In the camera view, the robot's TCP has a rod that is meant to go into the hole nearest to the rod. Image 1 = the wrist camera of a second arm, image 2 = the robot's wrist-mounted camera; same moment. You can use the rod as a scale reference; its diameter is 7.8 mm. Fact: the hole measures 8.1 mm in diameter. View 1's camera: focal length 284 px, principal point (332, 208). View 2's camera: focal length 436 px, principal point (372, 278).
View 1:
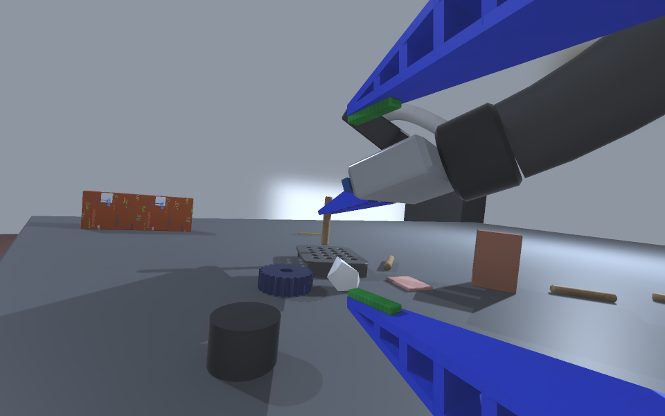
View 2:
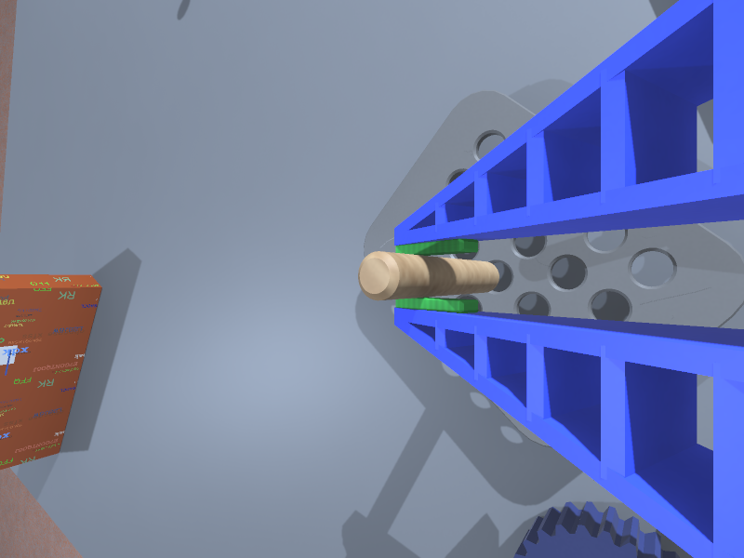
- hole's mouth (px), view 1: (323, 252)
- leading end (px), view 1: (324, 244)
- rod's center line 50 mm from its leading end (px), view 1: (328, 196)
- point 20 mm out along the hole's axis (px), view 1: (325, 233)
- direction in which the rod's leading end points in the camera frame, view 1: [-0.09, 1.00, 0.04]
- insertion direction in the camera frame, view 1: [-0.09, 1.00, 0.04]
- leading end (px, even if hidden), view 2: (485, 277)
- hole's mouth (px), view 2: (496, 277)
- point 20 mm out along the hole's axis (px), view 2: (468, 276)
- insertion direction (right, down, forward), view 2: [0.56, 0.00, 0.83]
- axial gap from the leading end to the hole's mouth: 8.4 mm
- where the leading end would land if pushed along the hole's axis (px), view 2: (496, 277)
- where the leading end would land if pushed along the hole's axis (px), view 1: (323, 252)
